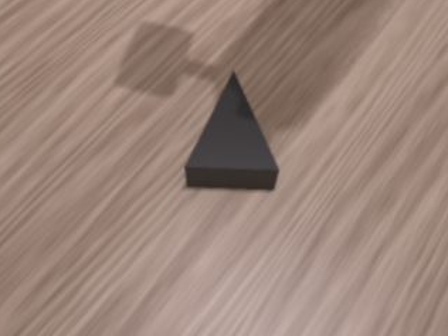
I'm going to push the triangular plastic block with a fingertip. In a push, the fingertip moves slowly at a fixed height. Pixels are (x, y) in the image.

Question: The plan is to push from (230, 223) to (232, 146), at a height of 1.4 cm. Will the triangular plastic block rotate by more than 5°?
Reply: No.
